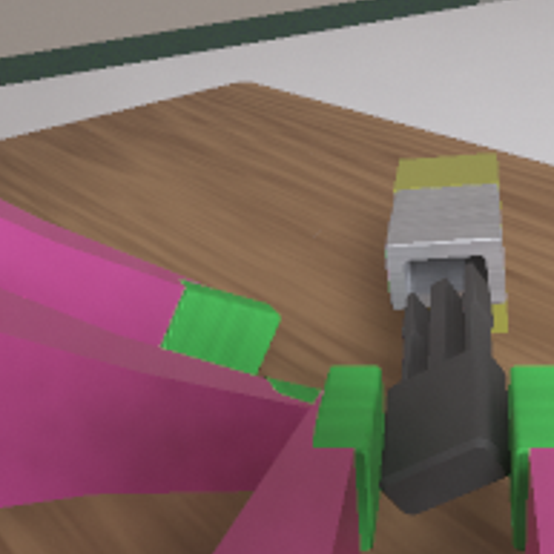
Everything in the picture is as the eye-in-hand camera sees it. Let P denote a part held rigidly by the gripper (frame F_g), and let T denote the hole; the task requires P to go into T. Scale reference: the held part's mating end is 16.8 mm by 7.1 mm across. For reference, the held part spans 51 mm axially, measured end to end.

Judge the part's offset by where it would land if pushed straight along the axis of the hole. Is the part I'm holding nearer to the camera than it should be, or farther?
It's nearer than it should be.
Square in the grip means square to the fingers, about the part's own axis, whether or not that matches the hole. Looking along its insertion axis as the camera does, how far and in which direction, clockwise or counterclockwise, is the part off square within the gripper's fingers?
It's 31° counterclockwise off square in the fingers.
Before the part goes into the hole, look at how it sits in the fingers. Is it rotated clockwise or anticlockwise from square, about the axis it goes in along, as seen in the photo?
It's rotated anticlockwise from square.
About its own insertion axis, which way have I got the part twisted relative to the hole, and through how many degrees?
Counterclockwise, through 27 degrees.
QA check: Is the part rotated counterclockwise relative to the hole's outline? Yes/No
Yes
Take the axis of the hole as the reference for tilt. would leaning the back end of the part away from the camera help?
no
